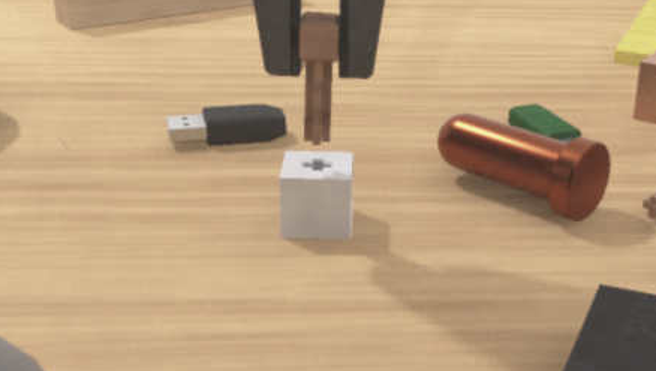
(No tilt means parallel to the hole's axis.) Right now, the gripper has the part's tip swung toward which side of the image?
Left

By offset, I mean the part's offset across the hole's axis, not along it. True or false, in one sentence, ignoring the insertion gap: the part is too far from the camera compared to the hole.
False, it is not too far from the camera.

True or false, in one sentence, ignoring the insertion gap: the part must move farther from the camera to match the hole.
True, it must move farther from the camera.
